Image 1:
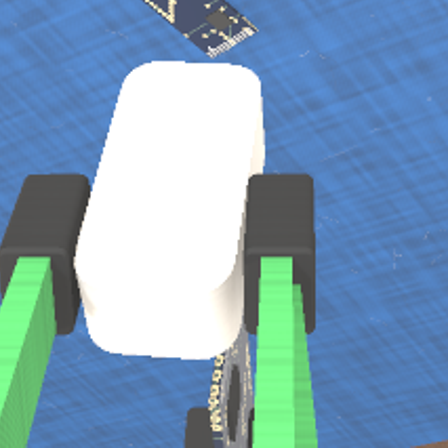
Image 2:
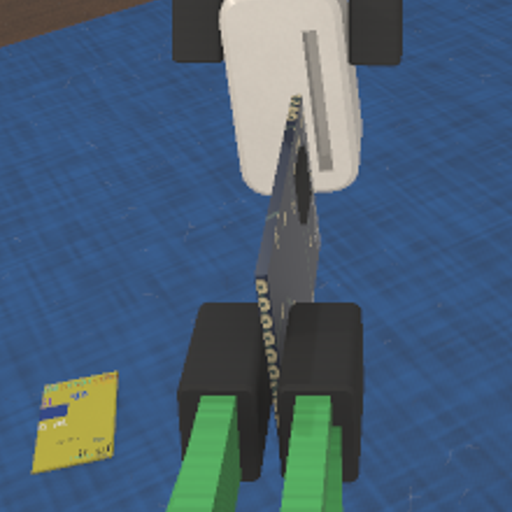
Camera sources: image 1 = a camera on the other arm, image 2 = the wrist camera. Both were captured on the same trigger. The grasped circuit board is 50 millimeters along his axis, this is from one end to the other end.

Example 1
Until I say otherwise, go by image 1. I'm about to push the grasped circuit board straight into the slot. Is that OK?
Yes. It's lined up and straight, so push it straight in.
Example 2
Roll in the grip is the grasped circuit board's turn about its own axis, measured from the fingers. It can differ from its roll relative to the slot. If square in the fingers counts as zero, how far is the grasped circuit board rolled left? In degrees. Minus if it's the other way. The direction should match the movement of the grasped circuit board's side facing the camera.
4.5
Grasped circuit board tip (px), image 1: x=225, y=320
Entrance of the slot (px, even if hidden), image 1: x=217, y=228
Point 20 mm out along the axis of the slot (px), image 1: x=225, y=306
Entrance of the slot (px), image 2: x=318, y=102
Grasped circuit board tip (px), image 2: x=306, y=169
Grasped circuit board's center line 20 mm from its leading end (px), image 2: x=295, y=237
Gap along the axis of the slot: 24.0 mm
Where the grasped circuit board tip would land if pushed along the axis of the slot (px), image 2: x=317, y=102
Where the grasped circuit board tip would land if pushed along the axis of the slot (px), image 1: x=216, y=228
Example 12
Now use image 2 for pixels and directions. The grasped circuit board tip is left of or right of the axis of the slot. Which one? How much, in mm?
Left, 0.1 mm
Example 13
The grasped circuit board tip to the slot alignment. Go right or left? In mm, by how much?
Right, 0.1 mm
